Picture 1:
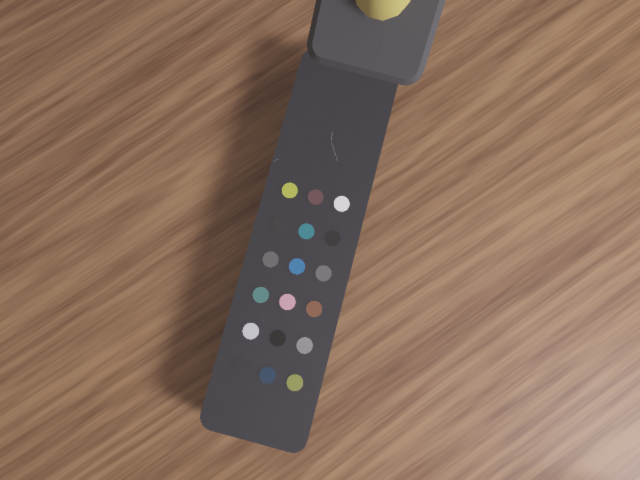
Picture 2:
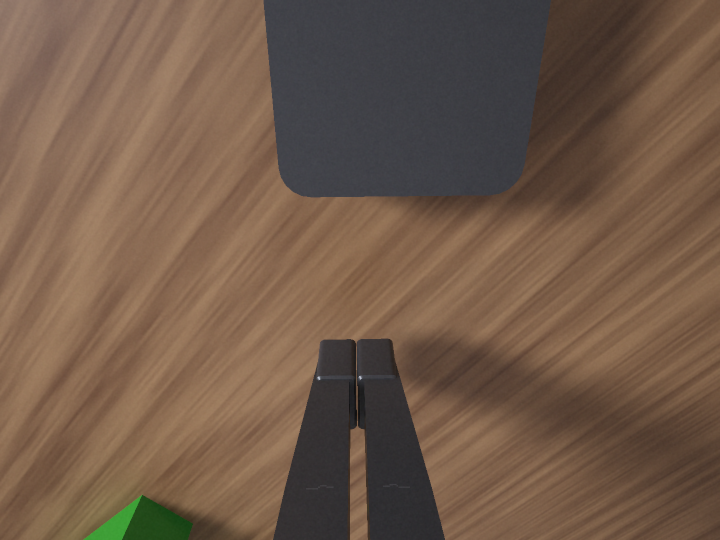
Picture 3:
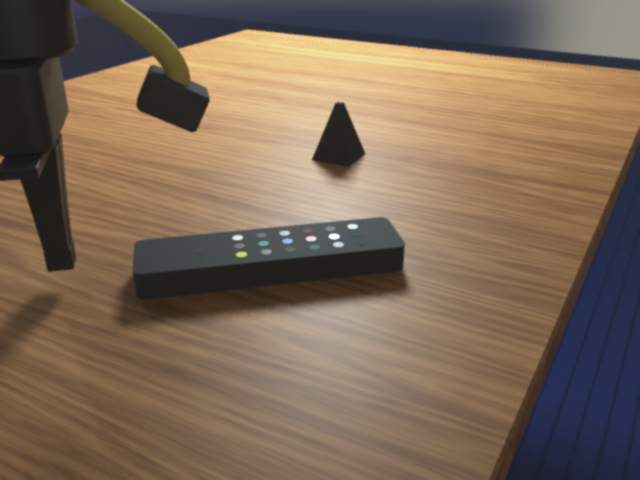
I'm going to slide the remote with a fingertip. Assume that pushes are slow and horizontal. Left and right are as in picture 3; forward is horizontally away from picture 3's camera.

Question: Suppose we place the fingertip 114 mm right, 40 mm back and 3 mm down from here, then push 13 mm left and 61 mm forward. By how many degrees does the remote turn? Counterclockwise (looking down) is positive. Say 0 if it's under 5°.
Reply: -24
